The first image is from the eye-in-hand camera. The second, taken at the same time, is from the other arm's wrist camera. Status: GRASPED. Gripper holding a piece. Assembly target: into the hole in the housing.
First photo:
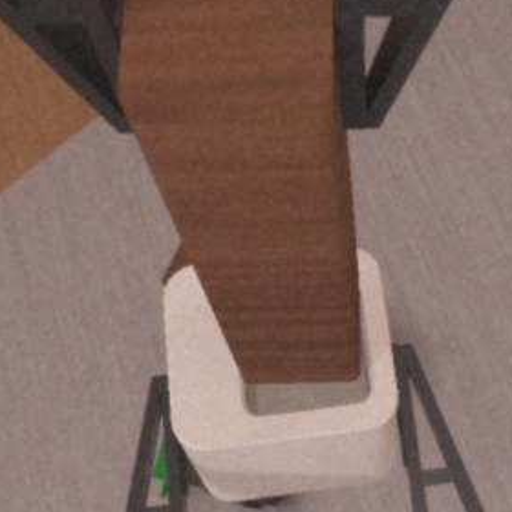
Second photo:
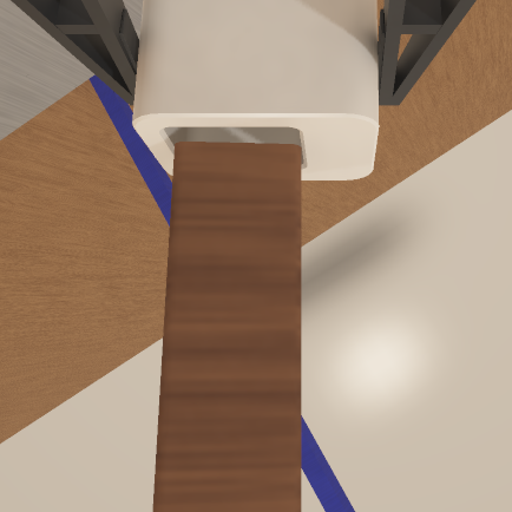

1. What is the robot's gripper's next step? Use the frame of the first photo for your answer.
Tilt the piece's tail end 2° away from the viewer, pivoting on its tip. Twist it 6° anticlockwise, as seen from its tail end. Move the piece 4 mm toward the viewer. Then push it straight in.
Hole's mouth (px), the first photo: (302, 347)
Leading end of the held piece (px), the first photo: (301, 325)
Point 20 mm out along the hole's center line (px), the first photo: (296, 309)
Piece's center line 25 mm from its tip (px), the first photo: (290, 280)
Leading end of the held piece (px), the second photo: (239, 164)
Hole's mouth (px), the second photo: (237, 150)
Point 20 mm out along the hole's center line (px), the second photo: (233, 256)
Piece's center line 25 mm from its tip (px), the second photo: (235, 294)
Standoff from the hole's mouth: 2 mm
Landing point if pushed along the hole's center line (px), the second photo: (239, 156)
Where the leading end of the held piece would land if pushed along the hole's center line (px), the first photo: (301, 328)
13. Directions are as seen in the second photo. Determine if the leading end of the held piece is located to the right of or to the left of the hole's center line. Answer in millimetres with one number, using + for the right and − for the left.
0
